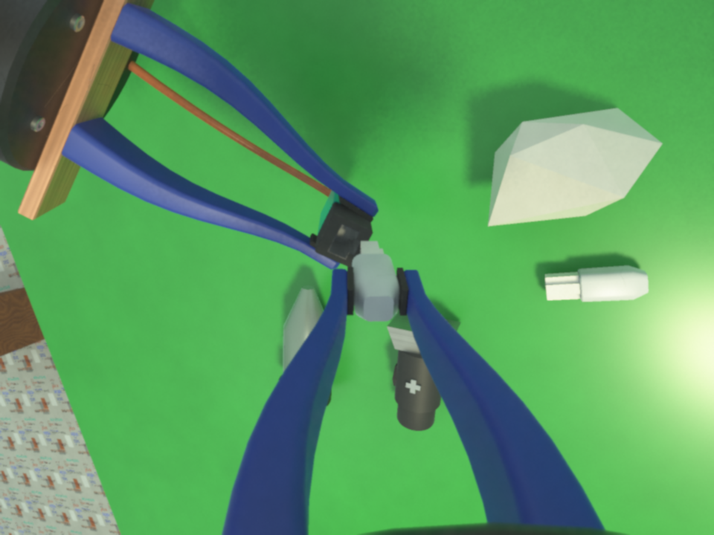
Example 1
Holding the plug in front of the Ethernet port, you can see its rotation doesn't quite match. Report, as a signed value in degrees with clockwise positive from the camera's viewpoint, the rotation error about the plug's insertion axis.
-26 degrees

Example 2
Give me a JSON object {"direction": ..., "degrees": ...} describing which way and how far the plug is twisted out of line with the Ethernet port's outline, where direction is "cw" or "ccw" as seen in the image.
{"direction": "ccw", "degrees": 26}

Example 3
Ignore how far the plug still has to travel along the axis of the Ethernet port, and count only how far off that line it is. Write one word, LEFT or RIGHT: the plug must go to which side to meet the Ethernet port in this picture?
LEFT

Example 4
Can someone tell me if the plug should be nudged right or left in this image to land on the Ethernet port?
It should be nudged left.

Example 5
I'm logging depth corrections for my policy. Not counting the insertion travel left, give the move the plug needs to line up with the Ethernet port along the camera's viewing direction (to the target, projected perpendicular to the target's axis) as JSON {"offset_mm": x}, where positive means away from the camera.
{"offset_mm": -6}

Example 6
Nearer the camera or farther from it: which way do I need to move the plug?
Nearer the camera.

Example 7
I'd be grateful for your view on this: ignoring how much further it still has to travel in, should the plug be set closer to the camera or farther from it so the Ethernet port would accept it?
closer
